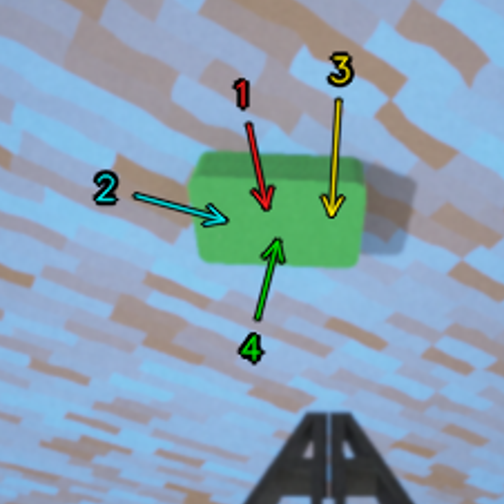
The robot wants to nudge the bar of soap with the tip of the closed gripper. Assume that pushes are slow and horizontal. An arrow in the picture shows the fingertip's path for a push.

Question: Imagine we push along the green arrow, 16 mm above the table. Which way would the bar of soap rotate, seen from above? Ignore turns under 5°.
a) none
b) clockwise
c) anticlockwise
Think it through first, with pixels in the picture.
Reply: The push goes from (257, 318) to (277, 241).
In the picture, it goes mostly up.
The center of mass is at (280, 211). Projected to the push's height, it's at (279, 217).
The push's line passes through the center of mass.
Pushing up, through the center of mass, slides it with almost no turn.
Answer: a
